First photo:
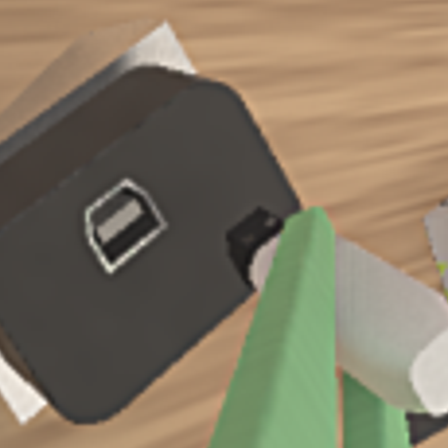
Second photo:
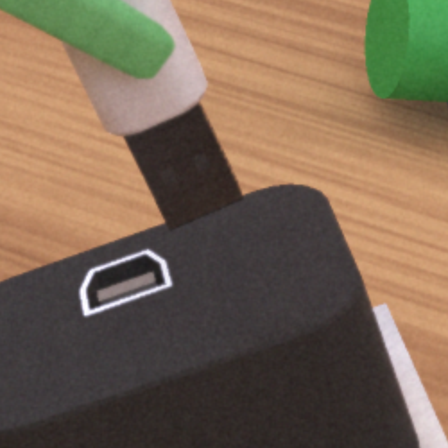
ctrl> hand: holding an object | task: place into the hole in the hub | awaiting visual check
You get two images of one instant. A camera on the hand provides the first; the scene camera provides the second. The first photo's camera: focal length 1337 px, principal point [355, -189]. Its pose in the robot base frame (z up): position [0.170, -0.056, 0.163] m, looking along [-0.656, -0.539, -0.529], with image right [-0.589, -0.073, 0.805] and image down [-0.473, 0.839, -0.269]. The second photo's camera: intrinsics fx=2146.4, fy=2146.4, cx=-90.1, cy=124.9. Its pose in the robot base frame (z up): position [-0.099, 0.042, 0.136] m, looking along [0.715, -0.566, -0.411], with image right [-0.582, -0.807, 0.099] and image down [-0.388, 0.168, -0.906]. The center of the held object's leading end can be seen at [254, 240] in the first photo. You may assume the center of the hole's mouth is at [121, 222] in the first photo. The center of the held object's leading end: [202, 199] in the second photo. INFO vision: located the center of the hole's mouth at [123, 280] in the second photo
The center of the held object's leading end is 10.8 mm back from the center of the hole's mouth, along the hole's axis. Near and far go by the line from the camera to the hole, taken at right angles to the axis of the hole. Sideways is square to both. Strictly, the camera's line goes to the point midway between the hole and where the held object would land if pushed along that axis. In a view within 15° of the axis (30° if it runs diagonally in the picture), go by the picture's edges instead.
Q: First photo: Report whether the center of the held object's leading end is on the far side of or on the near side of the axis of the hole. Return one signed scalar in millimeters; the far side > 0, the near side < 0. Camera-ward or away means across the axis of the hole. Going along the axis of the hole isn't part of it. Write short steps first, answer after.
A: The first photo: tip at [254, 240], hole at [121, 222]
The second photo: tip at [202, 199], hole at [123, 280]
Let g be the gap along the axis, d the offset away from the first photo's camera, and s the offset downward in the first photo
s ≈ -5.5 mm
In the first photo it looks 16.6 mm out along the axis: 0.44 g + 0.9 d + 0.03 s = 16.6
In the second photo it looks 4.6 mm out along the axis: 0.87 g - 0.45 d - 0.19 s = 4.6
Solving: g = 11.0 mm, d = 13.3 mm
=> 13.3
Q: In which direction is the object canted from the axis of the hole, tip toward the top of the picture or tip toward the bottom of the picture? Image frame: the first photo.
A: Up
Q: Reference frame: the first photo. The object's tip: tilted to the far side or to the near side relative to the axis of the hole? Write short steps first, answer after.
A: If it were straight, the object would be seen about 31° from end-on
It's seen about 29° from end-on
Its rear end leans 31 - 29 = 2° to the near side, so its tip points to the far side
=> Far side
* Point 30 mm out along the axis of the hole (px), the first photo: [222, 277]
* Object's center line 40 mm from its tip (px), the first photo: [409, 345]
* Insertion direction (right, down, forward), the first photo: [-0.53, 0.05, 0.84]
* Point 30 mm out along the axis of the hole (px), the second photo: [26, 39]
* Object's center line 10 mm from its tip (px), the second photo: [163, 118]
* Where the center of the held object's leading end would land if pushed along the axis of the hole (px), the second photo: [235, 287]
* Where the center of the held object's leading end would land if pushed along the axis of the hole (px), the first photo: [218, 223]
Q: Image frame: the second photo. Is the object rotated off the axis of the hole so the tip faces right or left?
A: Right
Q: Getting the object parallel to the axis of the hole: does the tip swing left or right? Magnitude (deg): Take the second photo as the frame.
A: Left, 4°
